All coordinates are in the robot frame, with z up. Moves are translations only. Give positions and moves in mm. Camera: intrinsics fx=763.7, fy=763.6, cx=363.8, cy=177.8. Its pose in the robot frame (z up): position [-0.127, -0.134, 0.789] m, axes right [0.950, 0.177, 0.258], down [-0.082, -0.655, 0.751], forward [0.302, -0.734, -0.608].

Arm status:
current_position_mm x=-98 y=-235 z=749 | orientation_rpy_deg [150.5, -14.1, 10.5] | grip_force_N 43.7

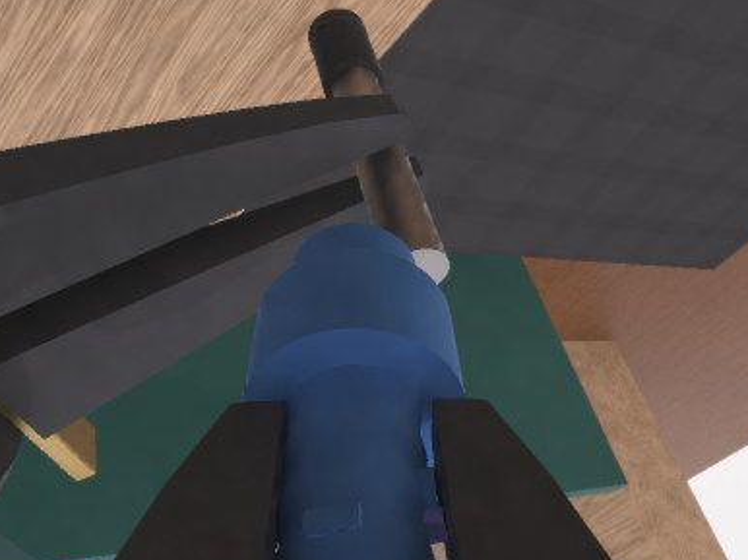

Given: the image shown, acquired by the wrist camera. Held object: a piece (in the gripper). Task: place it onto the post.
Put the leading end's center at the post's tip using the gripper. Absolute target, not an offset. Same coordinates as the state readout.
x=-83 y=-240 z=747
